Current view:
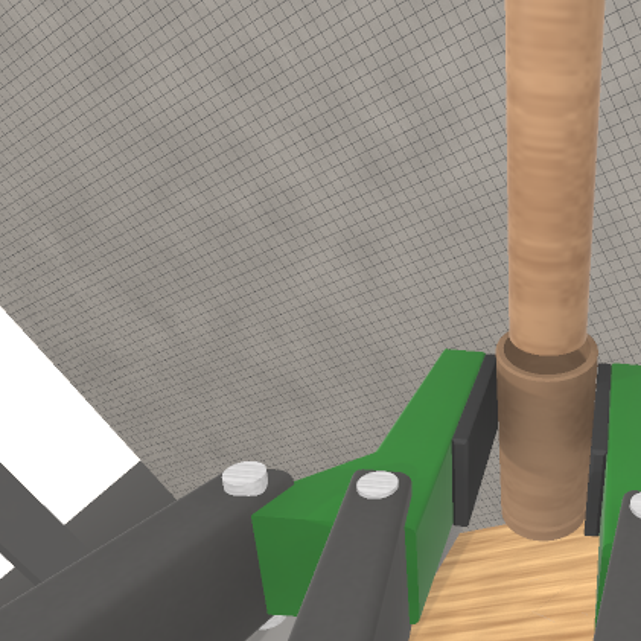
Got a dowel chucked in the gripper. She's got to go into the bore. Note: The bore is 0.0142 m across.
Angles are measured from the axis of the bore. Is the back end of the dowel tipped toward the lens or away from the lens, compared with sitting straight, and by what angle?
Away from the lens, 3°
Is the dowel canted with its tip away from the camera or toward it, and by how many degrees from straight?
Tip toward the camera, 3°
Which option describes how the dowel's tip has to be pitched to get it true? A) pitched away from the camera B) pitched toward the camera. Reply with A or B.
A
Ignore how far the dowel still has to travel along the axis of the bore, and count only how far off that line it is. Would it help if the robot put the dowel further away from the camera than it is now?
Yes
